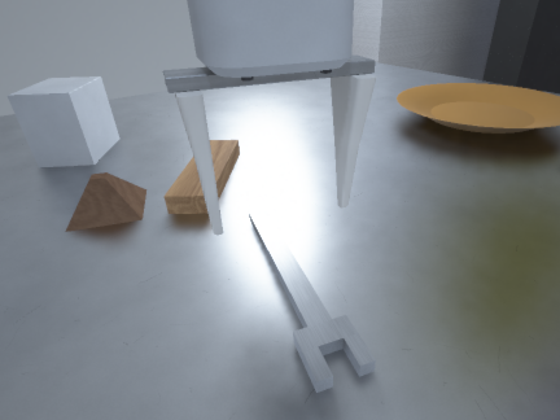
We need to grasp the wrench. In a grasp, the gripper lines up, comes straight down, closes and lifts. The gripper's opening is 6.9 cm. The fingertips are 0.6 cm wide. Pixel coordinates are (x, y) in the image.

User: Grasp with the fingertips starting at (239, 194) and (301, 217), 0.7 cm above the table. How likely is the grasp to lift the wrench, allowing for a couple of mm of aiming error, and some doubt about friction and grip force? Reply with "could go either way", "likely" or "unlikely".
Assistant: unlikely
